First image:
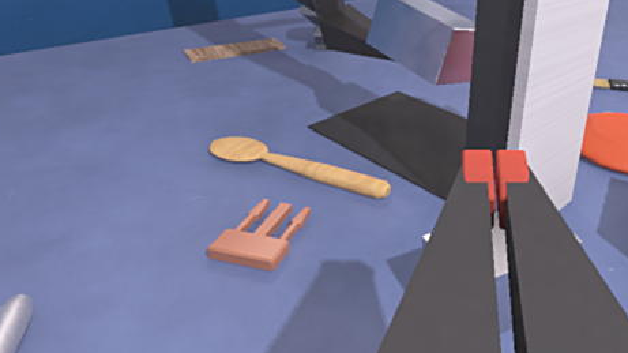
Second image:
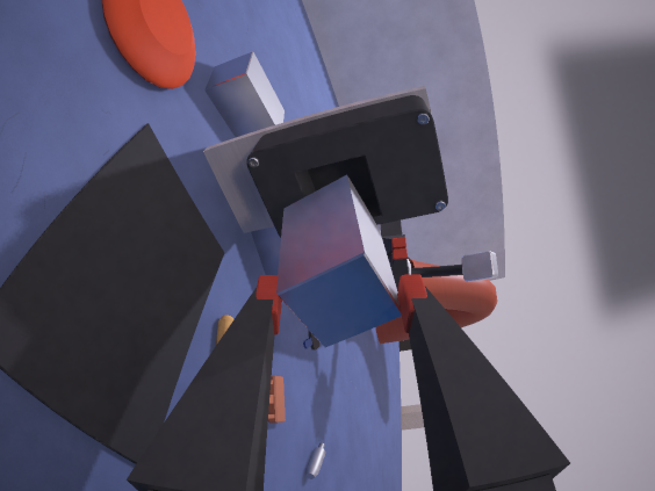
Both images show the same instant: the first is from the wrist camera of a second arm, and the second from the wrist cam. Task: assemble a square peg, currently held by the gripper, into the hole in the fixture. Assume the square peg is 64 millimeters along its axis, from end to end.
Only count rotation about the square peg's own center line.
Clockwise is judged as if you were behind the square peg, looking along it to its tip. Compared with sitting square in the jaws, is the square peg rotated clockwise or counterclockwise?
Counterclockwise
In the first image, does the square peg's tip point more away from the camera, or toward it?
Toward
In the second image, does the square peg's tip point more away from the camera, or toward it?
Away
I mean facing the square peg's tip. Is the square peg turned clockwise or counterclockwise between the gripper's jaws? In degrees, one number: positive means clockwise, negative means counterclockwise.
30
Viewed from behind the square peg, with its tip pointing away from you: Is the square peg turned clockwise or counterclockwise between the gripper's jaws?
Counterclockwise
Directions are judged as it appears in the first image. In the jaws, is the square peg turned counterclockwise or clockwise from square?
Clockwise
